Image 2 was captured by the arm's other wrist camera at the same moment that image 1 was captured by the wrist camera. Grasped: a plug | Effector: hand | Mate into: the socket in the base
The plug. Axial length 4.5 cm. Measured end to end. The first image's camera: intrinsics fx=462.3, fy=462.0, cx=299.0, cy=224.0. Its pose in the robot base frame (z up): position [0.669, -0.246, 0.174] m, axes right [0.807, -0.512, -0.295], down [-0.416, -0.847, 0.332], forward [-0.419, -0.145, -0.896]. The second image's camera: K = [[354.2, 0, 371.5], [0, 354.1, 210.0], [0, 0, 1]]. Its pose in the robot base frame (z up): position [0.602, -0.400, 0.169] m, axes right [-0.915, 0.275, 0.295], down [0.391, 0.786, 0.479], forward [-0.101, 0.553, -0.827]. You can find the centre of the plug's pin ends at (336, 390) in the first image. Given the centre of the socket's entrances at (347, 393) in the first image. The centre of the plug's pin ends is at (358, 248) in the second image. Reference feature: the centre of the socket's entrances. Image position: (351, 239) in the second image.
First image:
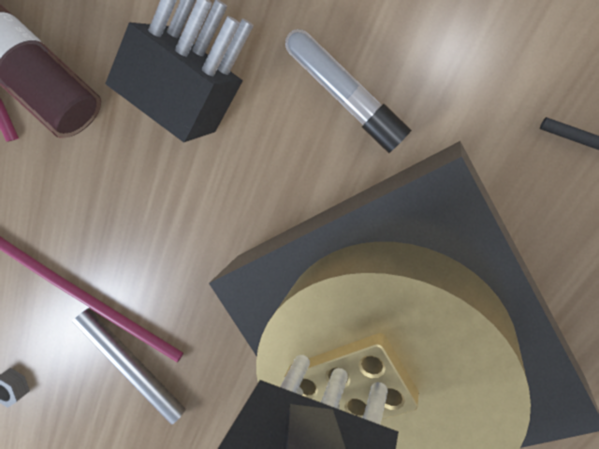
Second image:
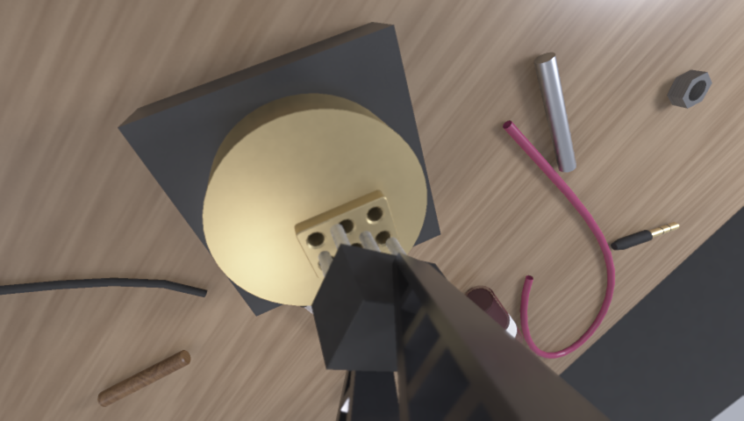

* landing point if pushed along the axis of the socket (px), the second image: (357, 245)
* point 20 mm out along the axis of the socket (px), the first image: (332, 442)
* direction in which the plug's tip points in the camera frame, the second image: [-0.31, -0.49, 0.82]
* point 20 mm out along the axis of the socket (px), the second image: (365, 271)
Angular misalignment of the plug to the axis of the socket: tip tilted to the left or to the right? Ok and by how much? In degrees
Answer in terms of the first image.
right, 0.9 degrees
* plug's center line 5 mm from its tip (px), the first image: (332, 401)
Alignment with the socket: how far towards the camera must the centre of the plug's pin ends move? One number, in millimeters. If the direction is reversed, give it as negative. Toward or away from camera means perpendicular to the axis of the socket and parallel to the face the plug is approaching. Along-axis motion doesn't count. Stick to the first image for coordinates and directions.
-1.8
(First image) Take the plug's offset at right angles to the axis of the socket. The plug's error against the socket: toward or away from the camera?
Toward
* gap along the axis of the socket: 2.5 mm
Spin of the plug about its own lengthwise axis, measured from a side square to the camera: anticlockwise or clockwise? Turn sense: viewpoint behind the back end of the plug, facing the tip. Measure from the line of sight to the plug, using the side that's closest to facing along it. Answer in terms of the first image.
anticlockwise
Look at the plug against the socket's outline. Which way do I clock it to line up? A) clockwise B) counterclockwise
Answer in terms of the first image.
B
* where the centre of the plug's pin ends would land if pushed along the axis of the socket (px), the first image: (338, 385)
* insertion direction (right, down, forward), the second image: [-0.30, -0.48, 0.83]
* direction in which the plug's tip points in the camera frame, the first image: [0.31, -0.32, 0.89]
